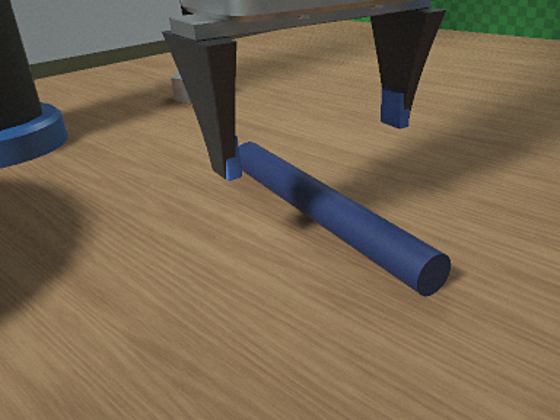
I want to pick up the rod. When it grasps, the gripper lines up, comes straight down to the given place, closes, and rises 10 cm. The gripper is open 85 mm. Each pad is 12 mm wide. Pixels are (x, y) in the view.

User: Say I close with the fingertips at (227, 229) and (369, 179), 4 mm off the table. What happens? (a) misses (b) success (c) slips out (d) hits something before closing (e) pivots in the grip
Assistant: b
